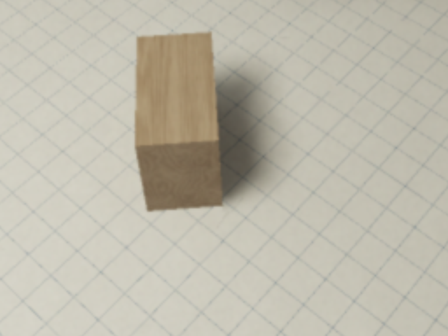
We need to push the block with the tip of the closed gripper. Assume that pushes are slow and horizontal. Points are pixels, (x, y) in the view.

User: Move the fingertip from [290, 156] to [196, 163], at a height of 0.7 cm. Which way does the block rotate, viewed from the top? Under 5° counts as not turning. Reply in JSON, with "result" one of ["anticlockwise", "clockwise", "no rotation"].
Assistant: {"result": "clockwise"}
